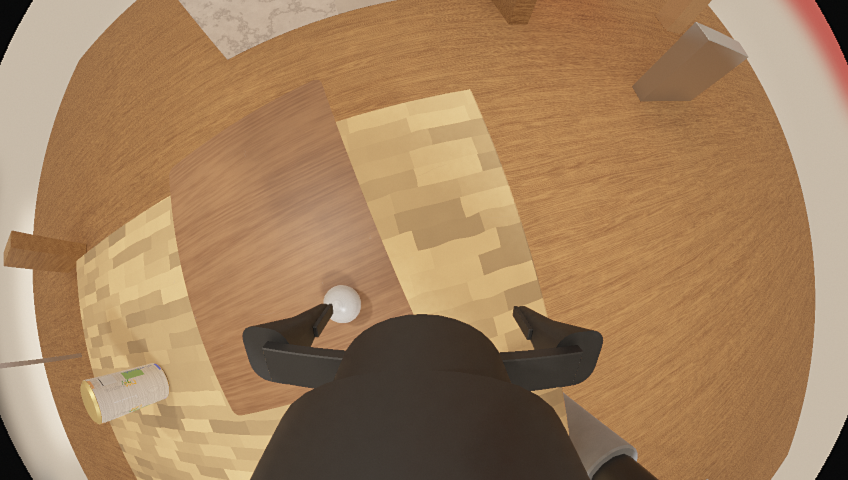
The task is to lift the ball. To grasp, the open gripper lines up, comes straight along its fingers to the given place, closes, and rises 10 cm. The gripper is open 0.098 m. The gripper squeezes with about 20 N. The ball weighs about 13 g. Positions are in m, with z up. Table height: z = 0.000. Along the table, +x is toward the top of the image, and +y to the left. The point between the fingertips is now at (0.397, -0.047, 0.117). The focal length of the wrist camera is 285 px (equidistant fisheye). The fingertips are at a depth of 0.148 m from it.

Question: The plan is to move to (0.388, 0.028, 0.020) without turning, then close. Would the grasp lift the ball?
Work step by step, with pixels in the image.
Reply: Open fingertips: (290, 302) and (393, 308)
Their height above the table: 0.020 m
Way in: clear.
The fingers overlap it by 0.014 m from their tips.
Width at the pads: 0.033 m
Once gripped, the pads press on it about 10° from head-on.
Weight: about 13 g
Center of mass: (342, 304)
The pads can hold that.
Answer: Yes

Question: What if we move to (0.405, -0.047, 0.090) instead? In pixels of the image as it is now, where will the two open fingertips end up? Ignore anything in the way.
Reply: (346, 291) and (500, 293)

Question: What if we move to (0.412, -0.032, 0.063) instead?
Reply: (337, 279) and (470, 281)

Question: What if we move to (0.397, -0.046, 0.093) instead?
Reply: (344, 304) and (499, 306)

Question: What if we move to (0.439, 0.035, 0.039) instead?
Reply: (275, 245) and (382, 247)
